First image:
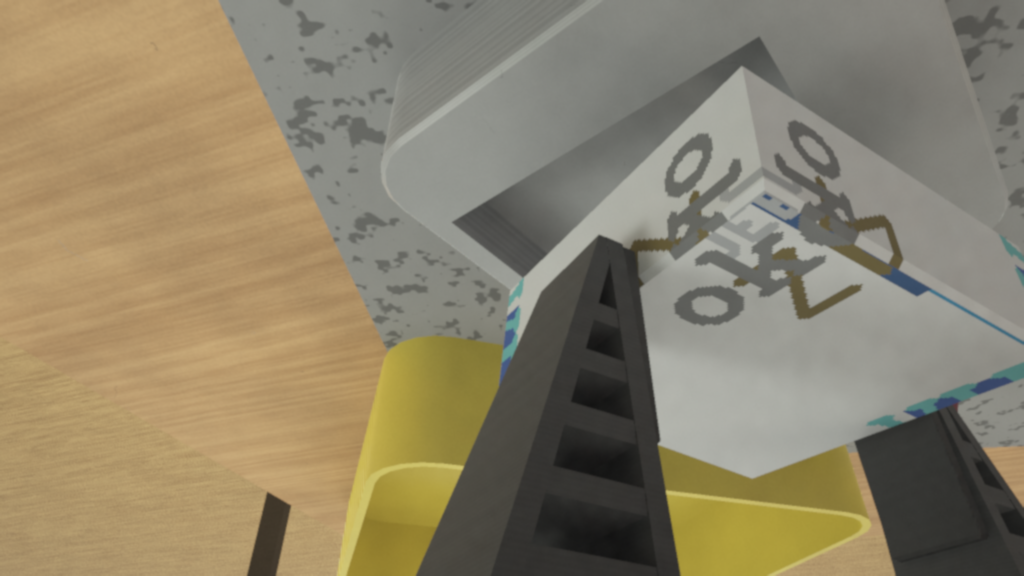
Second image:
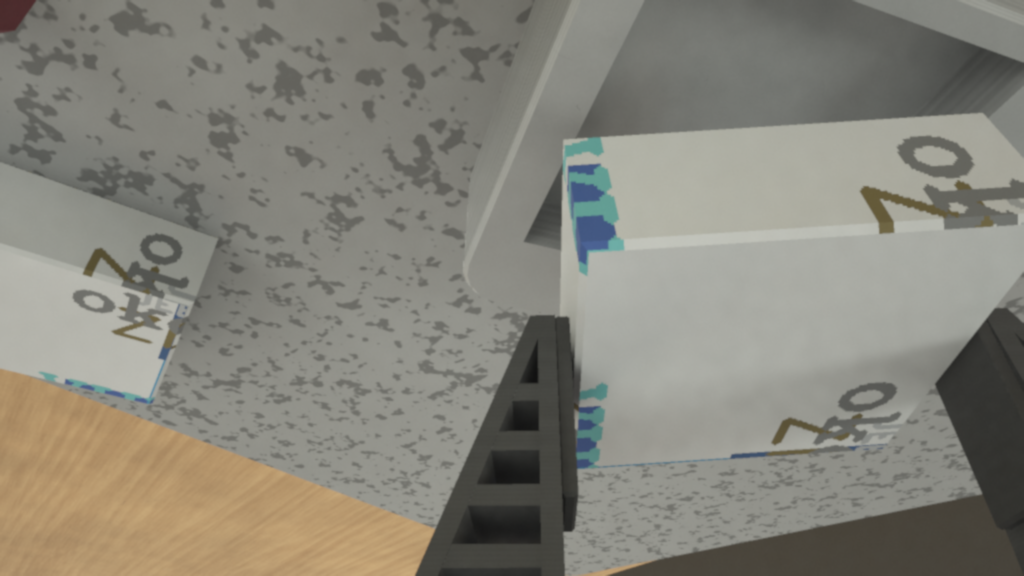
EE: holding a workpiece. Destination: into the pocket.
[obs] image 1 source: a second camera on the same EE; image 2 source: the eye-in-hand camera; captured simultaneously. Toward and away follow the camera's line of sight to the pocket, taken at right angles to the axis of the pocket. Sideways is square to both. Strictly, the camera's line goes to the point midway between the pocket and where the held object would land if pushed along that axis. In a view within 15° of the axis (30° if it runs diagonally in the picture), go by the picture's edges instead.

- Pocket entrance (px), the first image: (674, 238)
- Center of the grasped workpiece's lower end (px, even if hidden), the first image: (740, 266)
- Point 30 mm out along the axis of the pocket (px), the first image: (700, 378)
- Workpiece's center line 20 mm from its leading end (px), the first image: (755, 371)
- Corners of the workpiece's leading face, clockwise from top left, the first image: (517, 286), (741, 70), (1006, 243), (739, 381)
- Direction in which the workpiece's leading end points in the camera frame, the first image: [0.09, -0.80, 0.60]
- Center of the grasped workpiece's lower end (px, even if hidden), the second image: (729, 265)
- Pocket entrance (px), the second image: (747, 167)
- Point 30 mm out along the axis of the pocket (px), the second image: (792, 314)
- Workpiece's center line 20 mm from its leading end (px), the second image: (765, 365)
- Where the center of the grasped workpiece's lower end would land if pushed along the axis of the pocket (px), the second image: (715, 210)
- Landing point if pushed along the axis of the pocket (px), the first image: (725, 211)

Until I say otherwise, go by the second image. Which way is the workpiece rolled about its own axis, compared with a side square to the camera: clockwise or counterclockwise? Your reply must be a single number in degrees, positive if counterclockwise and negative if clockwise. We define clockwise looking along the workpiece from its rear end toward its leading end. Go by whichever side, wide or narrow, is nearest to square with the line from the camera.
-24

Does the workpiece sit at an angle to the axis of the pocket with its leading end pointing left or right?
Left

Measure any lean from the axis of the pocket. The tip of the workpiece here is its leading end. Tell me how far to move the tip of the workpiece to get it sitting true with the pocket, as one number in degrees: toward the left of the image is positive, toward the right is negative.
-5°

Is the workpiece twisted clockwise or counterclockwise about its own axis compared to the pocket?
Counterclockwise

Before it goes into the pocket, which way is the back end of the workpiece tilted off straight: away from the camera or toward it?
The back end is tilted 2° toward the camera.

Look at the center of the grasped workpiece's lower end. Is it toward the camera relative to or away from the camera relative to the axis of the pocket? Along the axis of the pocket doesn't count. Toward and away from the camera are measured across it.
Away

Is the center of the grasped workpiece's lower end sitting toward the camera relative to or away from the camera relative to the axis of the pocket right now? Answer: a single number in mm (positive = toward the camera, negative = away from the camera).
-8.1

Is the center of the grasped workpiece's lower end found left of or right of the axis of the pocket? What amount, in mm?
Left, 6.9 mm

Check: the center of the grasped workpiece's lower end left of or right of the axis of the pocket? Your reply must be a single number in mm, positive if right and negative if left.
-6.9
